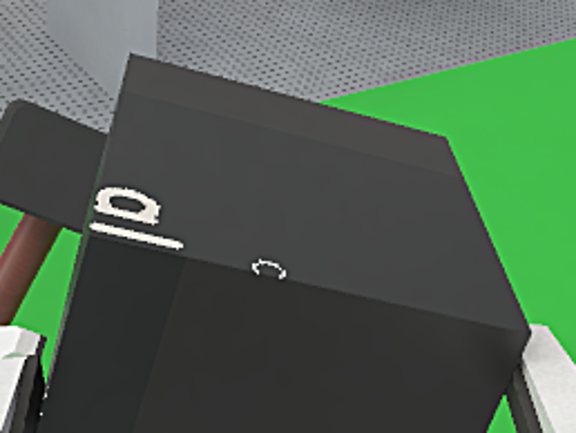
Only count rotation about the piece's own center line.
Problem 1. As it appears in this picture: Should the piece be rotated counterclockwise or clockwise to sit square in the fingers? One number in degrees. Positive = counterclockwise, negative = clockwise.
19
